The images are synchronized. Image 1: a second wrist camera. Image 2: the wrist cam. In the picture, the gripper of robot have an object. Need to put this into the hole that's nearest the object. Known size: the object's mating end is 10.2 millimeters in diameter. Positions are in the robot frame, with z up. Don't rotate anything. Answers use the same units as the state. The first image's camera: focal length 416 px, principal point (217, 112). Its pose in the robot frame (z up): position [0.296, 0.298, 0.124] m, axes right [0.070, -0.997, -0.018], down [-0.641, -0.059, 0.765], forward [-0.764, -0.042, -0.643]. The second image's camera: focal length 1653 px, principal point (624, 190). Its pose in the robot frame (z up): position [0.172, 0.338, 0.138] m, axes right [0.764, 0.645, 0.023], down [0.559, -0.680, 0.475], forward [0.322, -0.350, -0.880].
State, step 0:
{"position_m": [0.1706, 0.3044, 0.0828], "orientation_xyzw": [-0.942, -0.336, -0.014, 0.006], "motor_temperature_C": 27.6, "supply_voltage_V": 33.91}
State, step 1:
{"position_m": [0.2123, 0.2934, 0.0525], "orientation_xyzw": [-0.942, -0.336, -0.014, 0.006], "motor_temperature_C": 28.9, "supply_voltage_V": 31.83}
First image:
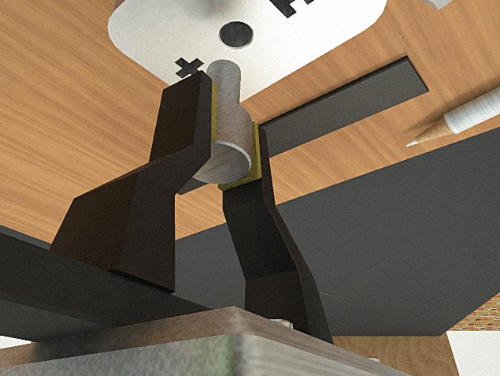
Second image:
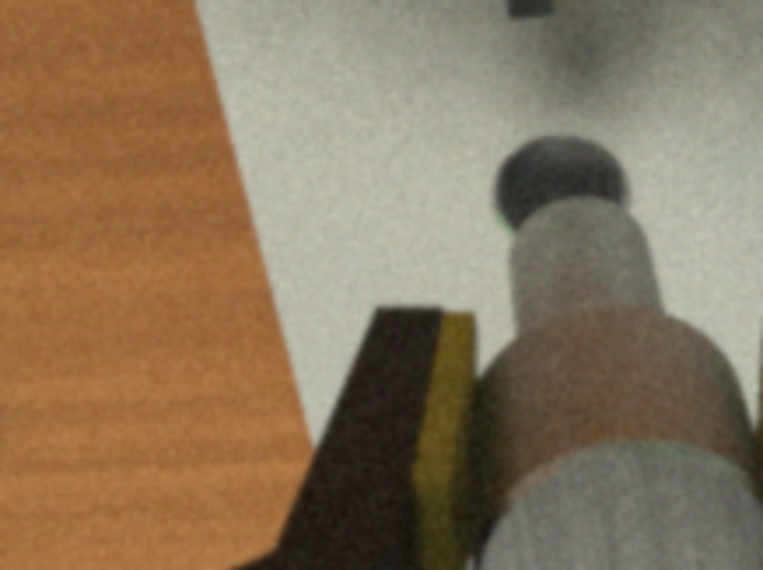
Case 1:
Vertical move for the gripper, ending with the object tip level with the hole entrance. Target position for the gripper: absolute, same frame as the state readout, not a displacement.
[0.2123, 0.2934, 0.0367]

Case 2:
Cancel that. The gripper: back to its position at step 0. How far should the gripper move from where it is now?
[-0.0417, 0.0110, 0.0303]
